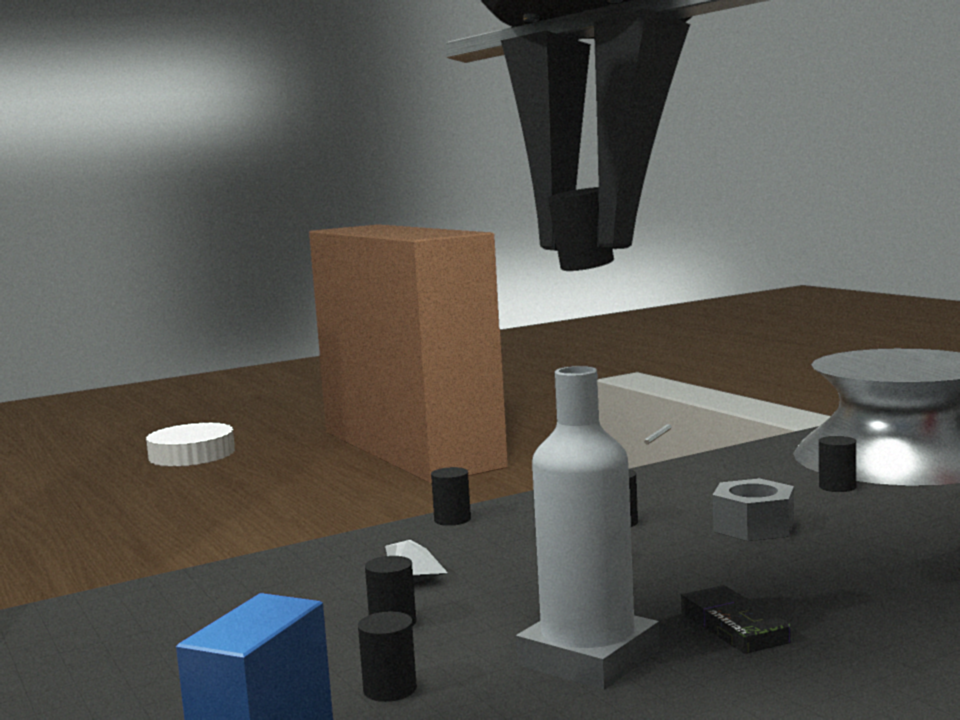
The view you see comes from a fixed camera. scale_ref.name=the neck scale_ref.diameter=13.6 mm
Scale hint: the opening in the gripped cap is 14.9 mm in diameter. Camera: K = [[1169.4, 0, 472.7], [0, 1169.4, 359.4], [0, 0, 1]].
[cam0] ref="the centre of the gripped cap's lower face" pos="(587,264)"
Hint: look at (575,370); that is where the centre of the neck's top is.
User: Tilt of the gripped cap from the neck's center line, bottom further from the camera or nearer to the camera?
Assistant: further

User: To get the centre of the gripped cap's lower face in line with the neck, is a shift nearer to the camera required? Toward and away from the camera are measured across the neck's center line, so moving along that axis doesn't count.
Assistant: yes

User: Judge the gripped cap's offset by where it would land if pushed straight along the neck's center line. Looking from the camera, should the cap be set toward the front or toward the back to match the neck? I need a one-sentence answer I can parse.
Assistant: It should be set toward the front.

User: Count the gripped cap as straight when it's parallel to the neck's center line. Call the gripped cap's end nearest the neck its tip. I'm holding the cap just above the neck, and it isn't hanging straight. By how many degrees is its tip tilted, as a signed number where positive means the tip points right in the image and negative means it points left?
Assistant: 7°
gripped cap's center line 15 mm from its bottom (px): (579,218)
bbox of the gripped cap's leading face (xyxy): [560, 257, 614, 271]
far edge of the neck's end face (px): (575,366)
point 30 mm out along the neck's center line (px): (571,277)
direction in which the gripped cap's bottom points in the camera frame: [0.19, 0.95, 0.24]
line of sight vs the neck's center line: 79 degrees
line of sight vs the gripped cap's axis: 80 degrees

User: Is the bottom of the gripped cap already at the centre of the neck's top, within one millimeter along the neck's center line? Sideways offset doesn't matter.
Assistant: no
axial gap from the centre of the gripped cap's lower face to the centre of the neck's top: 34 mm
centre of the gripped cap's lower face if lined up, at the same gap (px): (571,266)
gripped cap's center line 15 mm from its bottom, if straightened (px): (585,217)
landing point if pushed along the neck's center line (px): (591,367)
